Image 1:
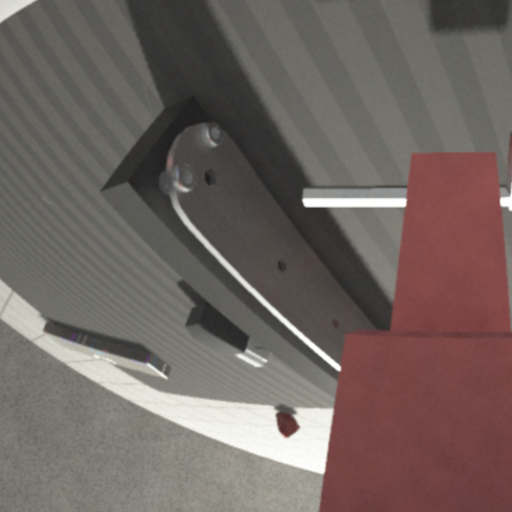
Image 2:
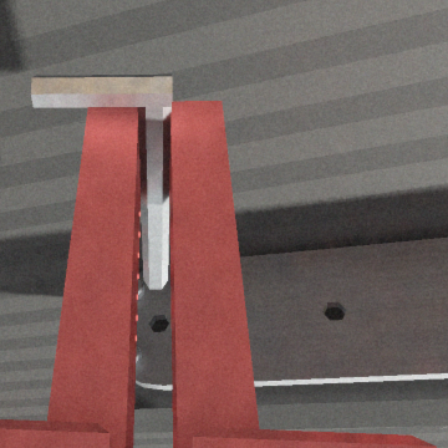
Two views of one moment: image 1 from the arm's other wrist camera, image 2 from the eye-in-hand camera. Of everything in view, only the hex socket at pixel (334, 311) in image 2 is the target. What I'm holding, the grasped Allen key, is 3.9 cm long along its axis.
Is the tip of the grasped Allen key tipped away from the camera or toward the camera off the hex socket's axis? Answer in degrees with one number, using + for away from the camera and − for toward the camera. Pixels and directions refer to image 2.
2.1
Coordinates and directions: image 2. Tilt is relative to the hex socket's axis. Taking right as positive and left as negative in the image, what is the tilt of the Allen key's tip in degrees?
-12.7°
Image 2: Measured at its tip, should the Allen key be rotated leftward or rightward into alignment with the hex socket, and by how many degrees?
Rightward, 12.7°
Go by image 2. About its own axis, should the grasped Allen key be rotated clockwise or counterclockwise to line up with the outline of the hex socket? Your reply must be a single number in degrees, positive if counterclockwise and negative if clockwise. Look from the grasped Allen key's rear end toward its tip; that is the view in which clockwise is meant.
-1.2
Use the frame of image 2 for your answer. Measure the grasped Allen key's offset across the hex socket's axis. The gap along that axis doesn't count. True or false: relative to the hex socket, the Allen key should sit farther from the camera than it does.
True
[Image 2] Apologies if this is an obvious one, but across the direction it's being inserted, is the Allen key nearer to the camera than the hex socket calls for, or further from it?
nearer
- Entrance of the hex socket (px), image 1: (282, 265)
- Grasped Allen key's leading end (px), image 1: (305, 196)
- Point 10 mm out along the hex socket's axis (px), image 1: (315, 261)
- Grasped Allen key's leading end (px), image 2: (155, 280)
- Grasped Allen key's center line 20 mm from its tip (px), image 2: (155, 195)
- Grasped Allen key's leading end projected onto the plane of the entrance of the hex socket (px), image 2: (185, 353)
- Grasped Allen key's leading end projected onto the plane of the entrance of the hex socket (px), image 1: (212, 215)
